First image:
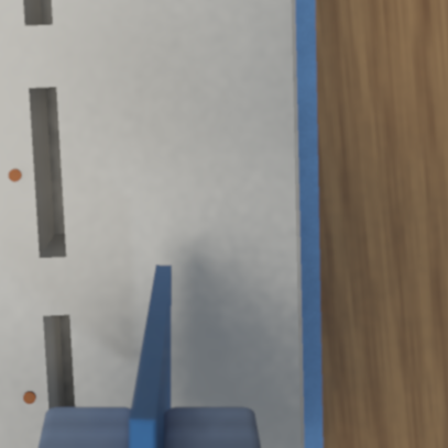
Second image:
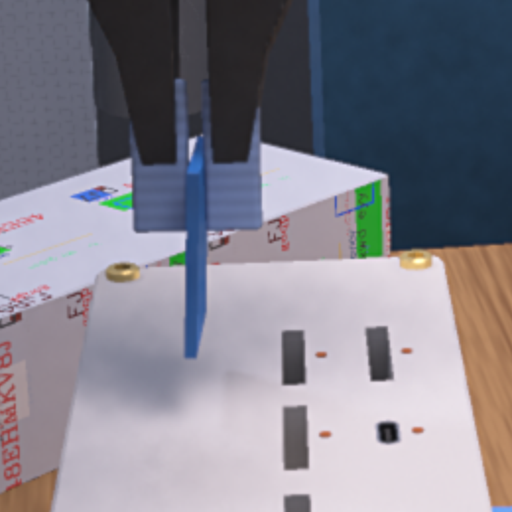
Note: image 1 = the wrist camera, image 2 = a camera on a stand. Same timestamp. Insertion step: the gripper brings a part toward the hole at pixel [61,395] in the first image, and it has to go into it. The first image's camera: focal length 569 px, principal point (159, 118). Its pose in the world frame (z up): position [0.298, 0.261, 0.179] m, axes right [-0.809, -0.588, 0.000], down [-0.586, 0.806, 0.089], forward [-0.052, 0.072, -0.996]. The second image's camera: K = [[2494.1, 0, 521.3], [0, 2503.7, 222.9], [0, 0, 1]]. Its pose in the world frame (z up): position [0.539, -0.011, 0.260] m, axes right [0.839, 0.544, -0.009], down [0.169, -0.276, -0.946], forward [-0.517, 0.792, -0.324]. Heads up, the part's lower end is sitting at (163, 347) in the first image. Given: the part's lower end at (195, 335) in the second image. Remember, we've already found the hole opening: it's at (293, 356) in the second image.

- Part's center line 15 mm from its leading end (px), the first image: (156, 419)
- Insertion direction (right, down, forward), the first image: [0.00, -0.09, 1.00]
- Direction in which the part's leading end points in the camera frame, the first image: [0.06, -0.13, 0.99]
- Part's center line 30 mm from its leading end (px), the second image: (197, 165)
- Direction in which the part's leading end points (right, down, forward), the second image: [-0.05, 0.96, 0.28]
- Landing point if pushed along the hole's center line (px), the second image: (198, 387)
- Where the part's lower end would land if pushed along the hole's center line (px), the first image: (163, 317)

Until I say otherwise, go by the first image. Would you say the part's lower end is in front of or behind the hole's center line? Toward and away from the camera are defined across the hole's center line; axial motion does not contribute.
In front

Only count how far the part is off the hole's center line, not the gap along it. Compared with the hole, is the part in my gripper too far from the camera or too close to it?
It's too close to the camera.

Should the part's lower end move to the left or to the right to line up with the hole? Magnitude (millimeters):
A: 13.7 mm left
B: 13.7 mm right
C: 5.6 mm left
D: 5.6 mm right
A

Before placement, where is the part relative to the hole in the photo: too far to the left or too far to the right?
It's too far to the right.

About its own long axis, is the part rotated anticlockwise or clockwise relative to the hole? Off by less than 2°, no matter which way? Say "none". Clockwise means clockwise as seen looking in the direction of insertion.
Clockwise

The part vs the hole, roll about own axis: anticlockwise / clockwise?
Clockwise

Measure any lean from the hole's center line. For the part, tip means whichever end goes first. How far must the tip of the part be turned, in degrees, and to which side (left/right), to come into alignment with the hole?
3 degrees, left

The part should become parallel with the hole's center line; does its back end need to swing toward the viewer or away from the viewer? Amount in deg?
Toward, 3°

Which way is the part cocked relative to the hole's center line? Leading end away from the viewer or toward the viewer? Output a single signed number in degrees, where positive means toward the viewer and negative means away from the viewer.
3

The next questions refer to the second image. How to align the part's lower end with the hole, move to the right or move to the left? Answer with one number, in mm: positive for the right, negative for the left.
16.8

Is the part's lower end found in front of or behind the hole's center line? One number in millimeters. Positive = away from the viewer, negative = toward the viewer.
-11.5

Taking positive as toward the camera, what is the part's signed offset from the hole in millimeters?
+11.5 mm

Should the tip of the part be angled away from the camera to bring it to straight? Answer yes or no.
yes

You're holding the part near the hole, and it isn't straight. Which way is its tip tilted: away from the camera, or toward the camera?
toward
